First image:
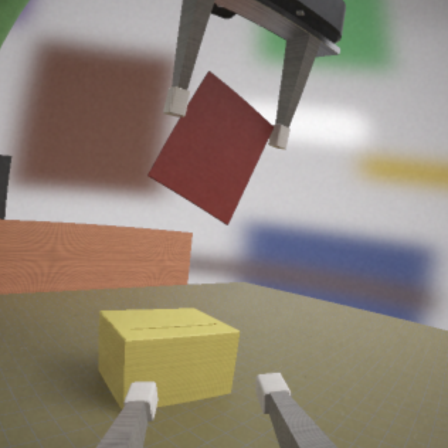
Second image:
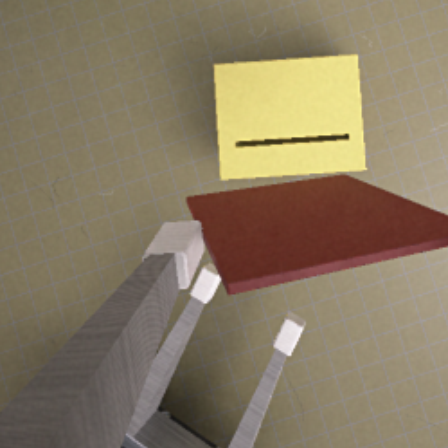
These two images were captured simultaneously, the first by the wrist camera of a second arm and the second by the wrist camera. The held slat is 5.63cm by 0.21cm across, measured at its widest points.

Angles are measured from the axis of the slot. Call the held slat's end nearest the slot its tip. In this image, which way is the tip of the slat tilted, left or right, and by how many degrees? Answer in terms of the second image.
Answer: Left, 22 degrees
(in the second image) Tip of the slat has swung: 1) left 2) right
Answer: 1
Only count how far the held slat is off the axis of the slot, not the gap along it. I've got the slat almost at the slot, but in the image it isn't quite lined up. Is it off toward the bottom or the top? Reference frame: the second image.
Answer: bottom
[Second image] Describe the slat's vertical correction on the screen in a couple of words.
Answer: Move it up
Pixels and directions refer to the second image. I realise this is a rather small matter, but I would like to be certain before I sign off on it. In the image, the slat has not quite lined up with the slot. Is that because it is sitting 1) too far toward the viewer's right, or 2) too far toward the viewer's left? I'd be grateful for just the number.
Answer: 2
